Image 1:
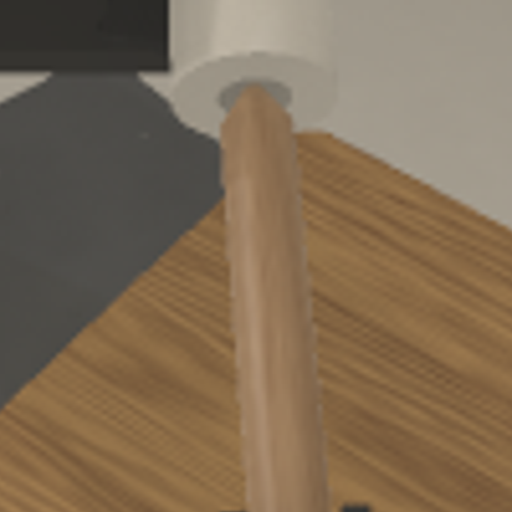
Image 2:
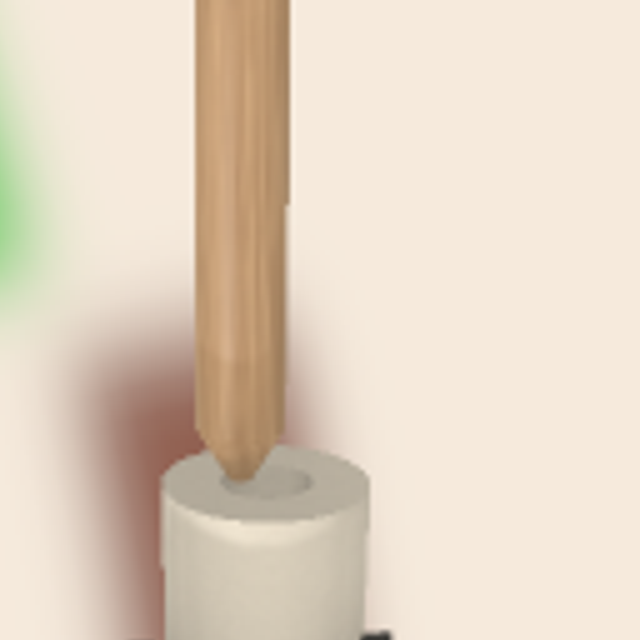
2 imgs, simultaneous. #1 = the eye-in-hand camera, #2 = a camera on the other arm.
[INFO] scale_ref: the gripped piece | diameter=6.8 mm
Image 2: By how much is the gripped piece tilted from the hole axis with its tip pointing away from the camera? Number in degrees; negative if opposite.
-1

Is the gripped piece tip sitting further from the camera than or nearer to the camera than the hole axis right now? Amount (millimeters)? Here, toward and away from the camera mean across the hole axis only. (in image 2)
0 mm

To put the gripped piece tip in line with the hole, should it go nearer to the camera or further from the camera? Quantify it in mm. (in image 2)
0 mm

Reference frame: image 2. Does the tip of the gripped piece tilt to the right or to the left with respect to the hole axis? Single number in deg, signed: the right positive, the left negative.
0
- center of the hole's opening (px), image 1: (255, 98)
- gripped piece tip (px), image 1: (254, 89)
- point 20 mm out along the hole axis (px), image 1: (265, 294)
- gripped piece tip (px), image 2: (240, 477)
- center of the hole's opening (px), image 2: (266, 481)
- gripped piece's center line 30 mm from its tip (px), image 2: (242, 77)
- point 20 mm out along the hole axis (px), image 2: (269, 220)
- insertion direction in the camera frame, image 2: [-0.01, 0.94, 0.33]
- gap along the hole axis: 0 mm
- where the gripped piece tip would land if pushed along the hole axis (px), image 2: (240, 479)
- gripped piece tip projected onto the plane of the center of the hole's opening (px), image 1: (253, 87)
